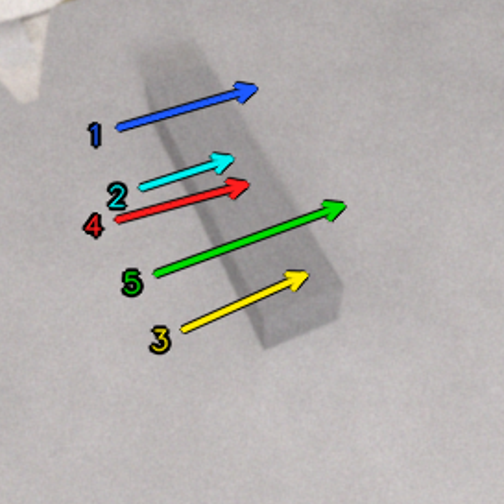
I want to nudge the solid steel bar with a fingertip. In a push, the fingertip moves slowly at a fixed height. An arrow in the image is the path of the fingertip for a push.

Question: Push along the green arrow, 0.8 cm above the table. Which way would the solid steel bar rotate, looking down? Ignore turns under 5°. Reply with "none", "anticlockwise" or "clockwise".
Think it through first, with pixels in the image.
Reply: The push goes from (156, 273) to (341, 206).
In the image, it goes mostly right.
The center of mass is at (232, 190). Projected to the push's height, it's at (233, 198).
The push's line passes below the center of mass.
Pushing right, below the center of mass, turns it counterclockwise.
Answer: anticlockwise
